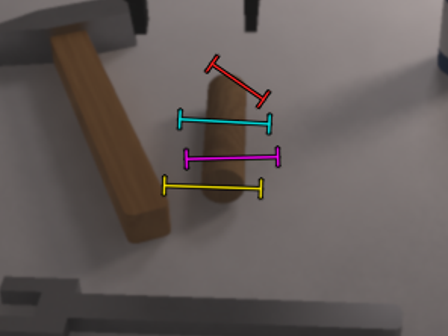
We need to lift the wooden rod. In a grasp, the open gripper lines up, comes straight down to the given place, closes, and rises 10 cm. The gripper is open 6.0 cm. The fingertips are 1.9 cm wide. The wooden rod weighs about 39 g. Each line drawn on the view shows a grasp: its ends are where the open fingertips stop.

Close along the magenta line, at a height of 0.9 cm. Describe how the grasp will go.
It's held firmly, and lifts cleanly.
